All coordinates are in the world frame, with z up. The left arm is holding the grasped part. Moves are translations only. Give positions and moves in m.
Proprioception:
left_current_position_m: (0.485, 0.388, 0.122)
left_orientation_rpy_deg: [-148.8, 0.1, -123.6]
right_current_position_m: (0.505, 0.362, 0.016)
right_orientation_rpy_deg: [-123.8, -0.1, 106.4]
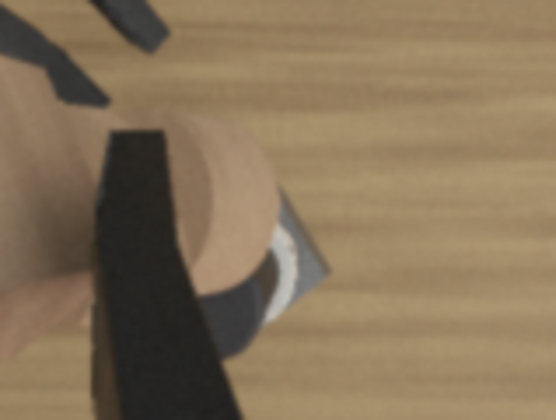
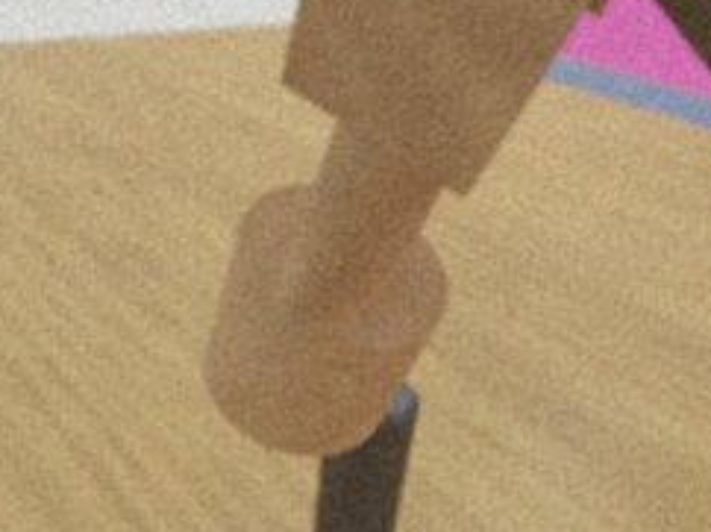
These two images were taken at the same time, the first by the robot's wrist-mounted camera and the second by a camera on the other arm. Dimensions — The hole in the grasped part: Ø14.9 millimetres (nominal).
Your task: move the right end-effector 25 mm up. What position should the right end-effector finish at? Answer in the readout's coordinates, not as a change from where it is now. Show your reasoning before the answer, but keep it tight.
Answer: Now at (0.505, 0.362, 0.016)
Move by (0.000, 0.000, 0.025)
x: 0.505 + 0.000 = 0.505
y: 0.362 + 0.000 = 0.362
z: 0.016 + 0.025 = 0.041
So: (0.505, 0.362, 0.041)
